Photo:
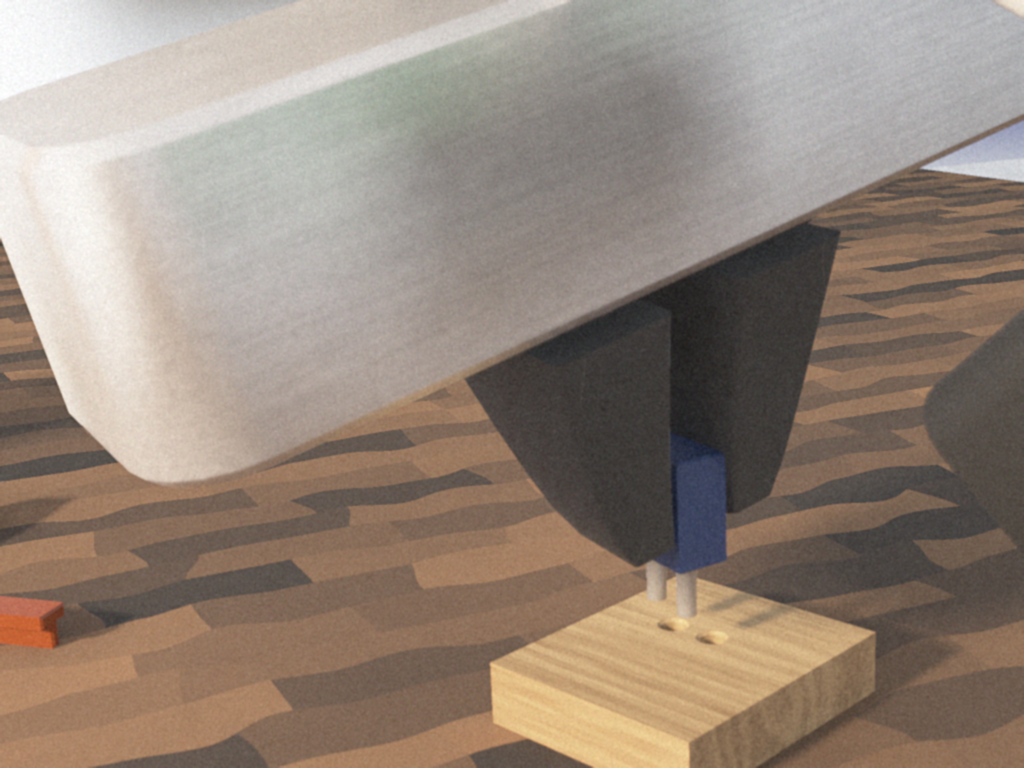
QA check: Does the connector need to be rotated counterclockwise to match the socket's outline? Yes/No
Yes
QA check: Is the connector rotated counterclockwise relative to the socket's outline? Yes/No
No
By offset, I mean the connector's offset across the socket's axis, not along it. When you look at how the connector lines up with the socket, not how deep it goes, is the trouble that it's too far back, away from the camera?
No
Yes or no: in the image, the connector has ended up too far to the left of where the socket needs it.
Yes
